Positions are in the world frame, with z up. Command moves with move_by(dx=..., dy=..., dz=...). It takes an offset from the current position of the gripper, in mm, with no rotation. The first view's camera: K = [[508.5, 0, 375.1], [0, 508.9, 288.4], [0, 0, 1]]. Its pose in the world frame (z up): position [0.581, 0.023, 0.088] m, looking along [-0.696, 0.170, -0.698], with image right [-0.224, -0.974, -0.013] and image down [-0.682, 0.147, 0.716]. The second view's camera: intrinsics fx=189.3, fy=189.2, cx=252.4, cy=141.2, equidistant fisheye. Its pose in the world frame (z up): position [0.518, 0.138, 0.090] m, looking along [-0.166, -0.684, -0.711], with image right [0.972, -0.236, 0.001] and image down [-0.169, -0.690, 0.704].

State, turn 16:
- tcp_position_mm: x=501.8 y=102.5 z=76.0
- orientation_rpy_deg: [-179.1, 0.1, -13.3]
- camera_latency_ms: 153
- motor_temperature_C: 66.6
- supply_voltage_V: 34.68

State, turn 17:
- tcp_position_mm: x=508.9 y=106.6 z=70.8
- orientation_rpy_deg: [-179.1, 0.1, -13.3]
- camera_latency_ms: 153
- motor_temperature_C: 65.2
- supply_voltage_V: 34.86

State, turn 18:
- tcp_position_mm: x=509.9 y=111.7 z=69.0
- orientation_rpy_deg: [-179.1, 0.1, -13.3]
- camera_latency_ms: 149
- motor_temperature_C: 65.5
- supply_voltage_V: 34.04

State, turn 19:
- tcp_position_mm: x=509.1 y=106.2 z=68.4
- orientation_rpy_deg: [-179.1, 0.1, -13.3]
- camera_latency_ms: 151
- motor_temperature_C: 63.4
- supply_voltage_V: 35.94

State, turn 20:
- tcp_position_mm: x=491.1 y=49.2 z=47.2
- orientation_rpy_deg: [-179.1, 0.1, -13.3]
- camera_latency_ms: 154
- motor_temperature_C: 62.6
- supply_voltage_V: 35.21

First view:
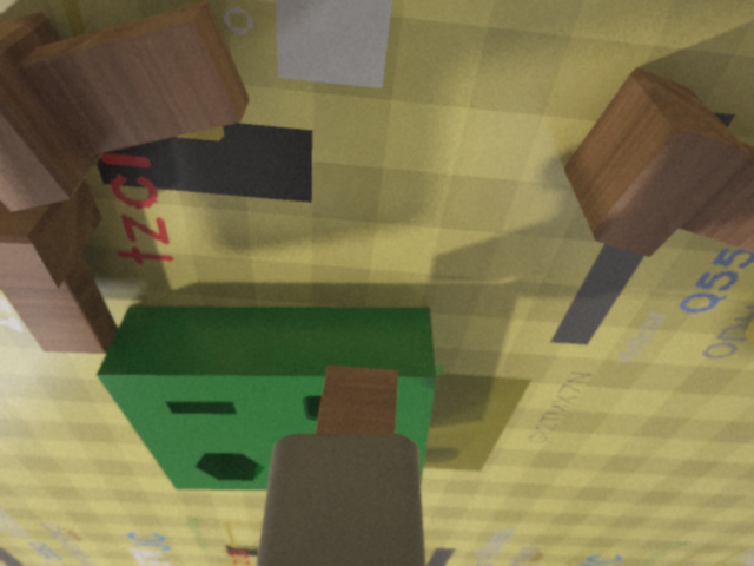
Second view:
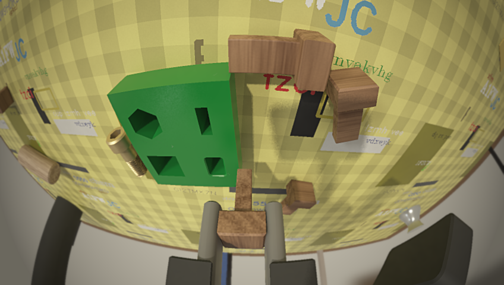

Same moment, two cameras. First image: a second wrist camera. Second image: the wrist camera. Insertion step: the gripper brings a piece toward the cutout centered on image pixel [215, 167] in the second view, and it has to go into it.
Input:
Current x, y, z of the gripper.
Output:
x=491.1 y=49.2 z=47.2
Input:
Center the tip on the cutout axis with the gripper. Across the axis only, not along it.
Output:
move_by(dx=-15.8, dy=9.4, dz=0.0)
